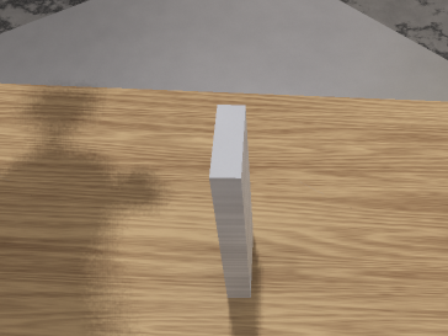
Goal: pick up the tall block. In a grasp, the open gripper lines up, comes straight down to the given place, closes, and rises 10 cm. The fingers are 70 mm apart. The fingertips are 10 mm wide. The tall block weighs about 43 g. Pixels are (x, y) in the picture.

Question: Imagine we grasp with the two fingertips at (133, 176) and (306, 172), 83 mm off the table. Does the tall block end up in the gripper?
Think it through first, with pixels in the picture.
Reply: Way in: clear.
The fingers overlap it by 9 mm from their tips.
Width at the pads: 12 mm
Once gripped, the pads press on it head-on.
Weight: about 43 g
Center of mass: (235, 210), 11 mm horizontally from the middle of where it's gripped
The pads can hold that.
Answer: Yes.
